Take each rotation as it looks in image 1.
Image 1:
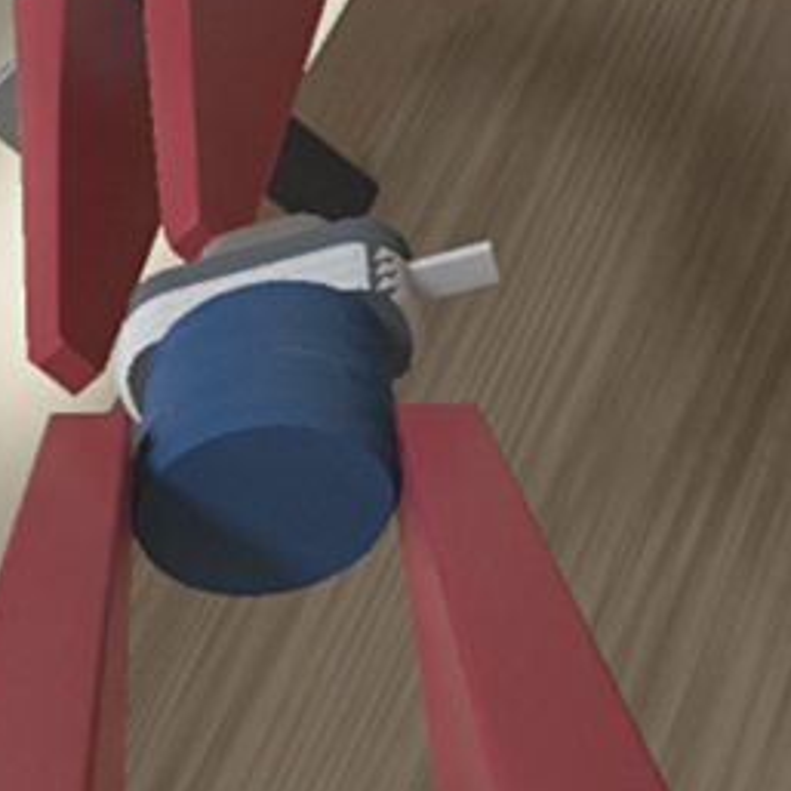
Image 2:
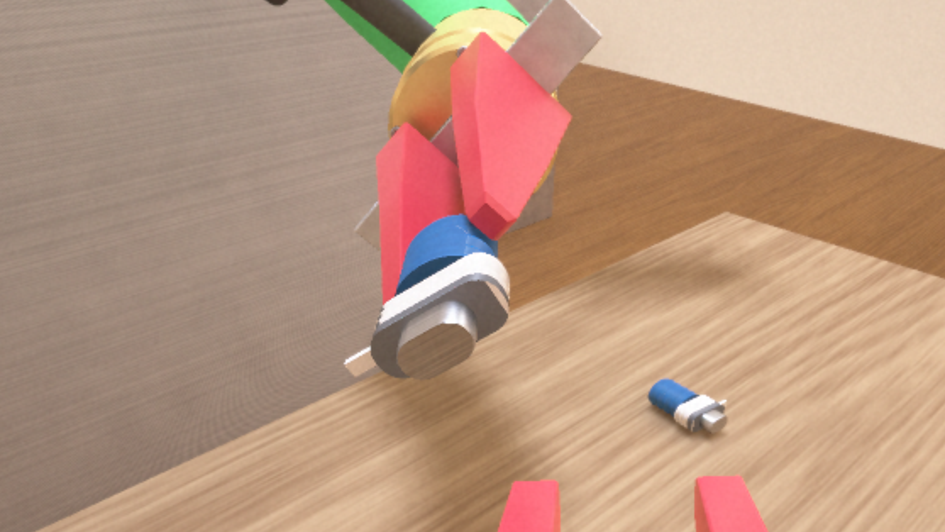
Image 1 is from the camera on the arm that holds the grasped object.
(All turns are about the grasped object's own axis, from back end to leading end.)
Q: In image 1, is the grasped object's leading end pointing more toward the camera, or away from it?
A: away
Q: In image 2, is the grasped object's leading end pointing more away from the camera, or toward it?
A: toward
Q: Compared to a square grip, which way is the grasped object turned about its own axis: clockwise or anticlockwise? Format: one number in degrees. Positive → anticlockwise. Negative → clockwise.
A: 16
